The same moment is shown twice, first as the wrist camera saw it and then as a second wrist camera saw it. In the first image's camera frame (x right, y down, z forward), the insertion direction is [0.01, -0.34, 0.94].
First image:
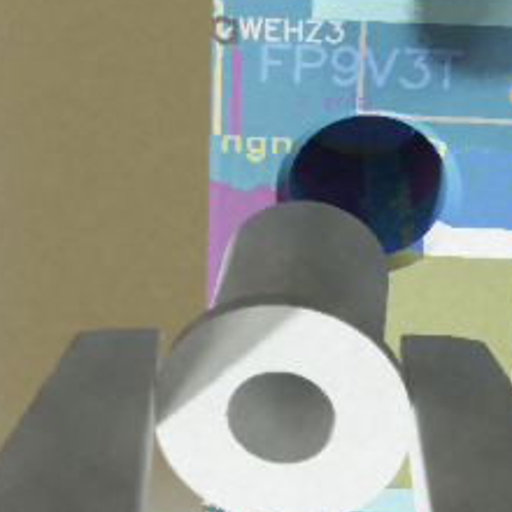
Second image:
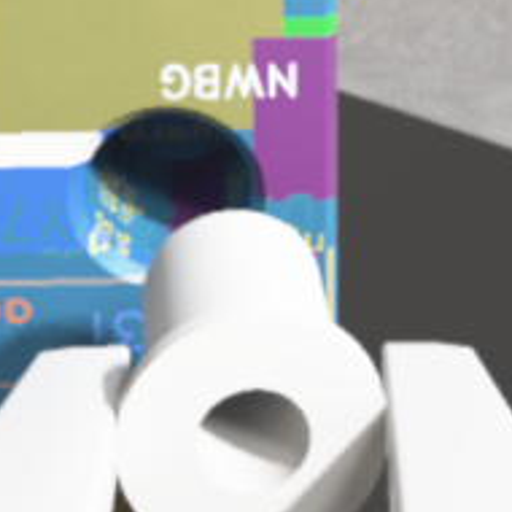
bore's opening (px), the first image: (368, 193)
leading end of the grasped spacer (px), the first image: (305, 274)
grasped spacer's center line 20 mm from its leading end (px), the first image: (285, 395)
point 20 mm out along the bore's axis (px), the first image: (375, 291)
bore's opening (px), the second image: (166, 198)
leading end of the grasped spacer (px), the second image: (231, 292)
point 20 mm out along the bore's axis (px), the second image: (156, 302)
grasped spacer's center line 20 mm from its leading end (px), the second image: (249, 417)
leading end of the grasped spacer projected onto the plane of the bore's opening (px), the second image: (233, 199)
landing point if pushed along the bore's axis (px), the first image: (305, 187)

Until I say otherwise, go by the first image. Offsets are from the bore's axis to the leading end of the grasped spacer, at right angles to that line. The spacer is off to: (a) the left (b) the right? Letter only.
a

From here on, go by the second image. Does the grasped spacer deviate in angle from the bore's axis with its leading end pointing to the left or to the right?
left
